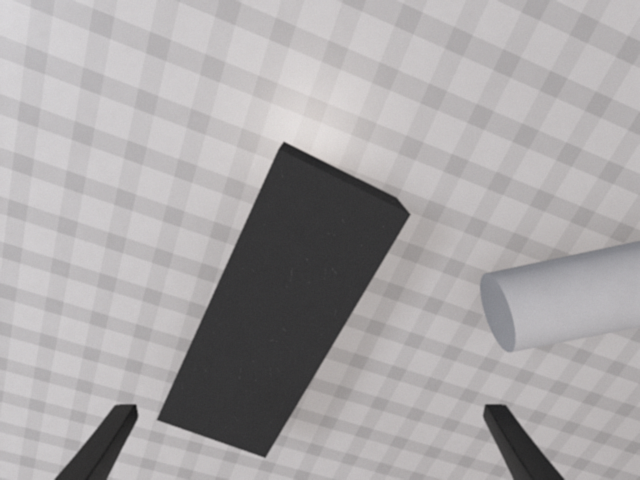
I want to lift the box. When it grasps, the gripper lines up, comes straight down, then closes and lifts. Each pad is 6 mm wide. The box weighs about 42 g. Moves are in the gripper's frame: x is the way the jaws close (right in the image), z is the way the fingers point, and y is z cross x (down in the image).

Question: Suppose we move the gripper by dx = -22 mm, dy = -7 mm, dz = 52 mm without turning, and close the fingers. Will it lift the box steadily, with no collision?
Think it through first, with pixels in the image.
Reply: Open fingertips: [136, 306] and [387, 307]
Their height above the table: 9 mm
Way in: clear.
The fingers overlap it by 16 mm from their tips.
Width at the pads: 59 mm
Once gripped, the pads press on it about 25° from head-on.
Weight: about 42 g
Center of mass: [273, 311], 2 mm horizontally from the middle of where it's gripped
The pads can hold that.
Answer: Yes

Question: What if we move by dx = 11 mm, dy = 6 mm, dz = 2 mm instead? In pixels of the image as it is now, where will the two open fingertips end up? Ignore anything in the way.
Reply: [178, 420] and [511, 420]

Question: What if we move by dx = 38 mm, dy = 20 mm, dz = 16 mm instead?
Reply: [267, 420] and [559, 419]
